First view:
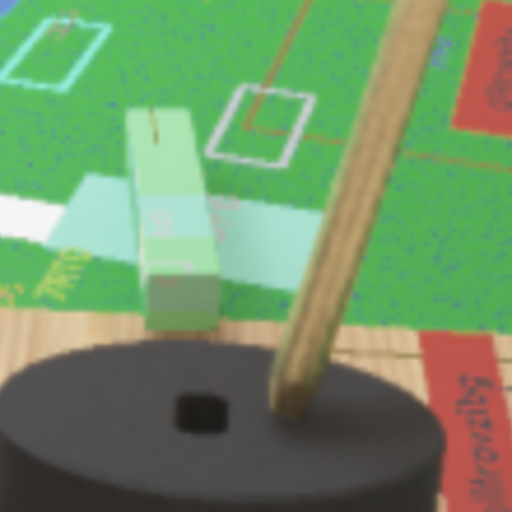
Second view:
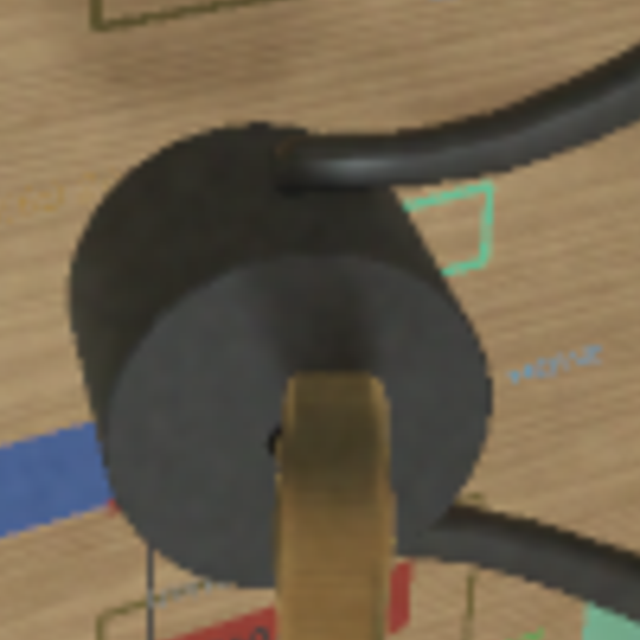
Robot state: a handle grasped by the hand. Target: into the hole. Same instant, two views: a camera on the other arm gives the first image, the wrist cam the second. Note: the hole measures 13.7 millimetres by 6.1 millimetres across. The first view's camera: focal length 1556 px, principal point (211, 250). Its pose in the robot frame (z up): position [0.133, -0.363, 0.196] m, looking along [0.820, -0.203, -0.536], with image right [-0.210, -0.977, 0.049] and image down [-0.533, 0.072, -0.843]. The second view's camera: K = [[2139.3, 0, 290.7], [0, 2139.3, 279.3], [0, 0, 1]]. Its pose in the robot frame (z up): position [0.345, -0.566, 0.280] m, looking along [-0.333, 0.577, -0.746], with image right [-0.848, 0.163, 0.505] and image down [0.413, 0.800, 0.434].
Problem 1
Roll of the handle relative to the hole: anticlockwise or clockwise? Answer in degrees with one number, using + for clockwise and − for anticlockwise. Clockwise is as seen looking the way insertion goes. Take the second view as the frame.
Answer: -1
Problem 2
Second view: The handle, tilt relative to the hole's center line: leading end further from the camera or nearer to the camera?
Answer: Further
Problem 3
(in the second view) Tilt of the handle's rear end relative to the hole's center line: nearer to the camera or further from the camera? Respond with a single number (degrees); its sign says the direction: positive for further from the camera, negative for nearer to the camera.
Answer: -19
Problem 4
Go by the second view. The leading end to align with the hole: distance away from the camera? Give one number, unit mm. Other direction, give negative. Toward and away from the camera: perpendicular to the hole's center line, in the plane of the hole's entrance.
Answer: 8
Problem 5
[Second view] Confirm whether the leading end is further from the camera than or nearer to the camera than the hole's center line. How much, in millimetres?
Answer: 8 mm nearer
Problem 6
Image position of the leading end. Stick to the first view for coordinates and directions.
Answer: (283, 413)
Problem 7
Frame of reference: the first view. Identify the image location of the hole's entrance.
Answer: (201, 413)
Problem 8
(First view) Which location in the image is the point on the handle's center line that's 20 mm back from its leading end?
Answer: (342, 236)
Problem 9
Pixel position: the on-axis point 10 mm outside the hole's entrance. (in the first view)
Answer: (208, 324)
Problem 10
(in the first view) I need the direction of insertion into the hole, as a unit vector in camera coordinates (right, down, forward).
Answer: [-0.07, 0.97, 0.24]
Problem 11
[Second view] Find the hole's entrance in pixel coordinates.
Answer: (320, 440)
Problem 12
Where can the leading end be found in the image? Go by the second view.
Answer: (334, 383)
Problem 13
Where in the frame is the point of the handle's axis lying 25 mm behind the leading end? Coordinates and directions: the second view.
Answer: (334, 446)
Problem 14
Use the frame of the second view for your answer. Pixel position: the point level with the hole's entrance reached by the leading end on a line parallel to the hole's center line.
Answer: (332, 379)
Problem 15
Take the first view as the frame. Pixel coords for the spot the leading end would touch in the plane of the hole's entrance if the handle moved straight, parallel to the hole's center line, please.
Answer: (282, 422)
